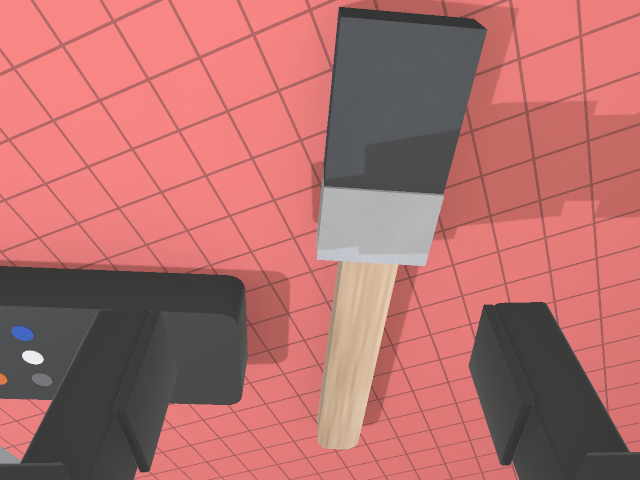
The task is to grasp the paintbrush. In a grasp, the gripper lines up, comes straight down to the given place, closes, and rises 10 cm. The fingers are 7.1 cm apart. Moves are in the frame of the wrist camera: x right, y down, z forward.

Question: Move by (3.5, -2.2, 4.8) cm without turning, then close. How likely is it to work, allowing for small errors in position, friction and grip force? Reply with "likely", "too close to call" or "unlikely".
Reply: too close to call
